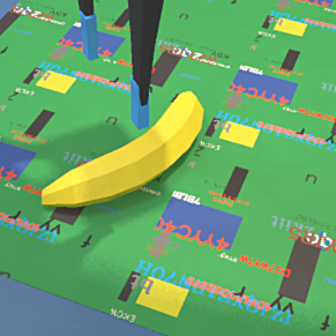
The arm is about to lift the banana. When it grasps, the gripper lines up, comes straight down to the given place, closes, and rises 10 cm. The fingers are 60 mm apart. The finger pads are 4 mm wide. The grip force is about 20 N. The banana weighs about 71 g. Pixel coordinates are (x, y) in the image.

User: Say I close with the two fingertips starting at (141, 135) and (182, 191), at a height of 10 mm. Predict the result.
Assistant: It's held firmly, and lifts cleanly.
